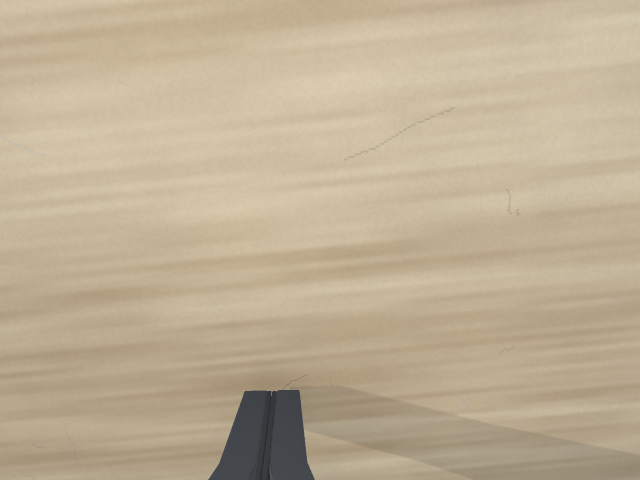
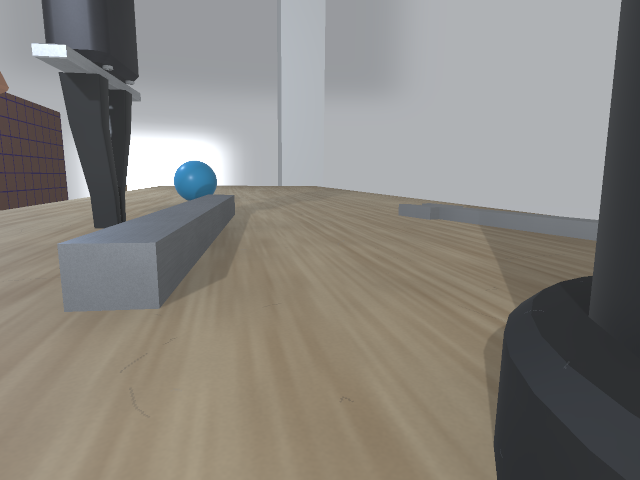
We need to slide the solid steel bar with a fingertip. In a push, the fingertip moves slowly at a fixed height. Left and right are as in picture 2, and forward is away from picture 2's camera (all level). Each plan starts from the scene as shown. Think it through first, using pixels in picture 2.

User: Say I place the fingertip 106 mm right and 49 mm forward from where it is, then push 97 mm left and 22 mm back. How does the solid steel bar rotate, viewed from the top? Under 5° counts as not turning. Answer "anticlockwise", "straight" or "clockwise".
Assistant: Center of mass: (196, 220)
Path: (289, 219) to (145, 221)
Looking along the push, its line passes 32 mm right of the center of mass.
Pushing on the right turns it counterclockwise.
Answer: anticlockwise

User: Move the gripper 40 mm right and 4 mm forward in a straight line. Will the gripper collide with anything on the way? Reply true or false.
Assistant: Path of the gripper's tip: (110, 227) to (178, 226)
Height above the table: 6 mm to 6 mm
After 33 mm, a finger hits the solid steel bar at (177, 226).
Answer: true
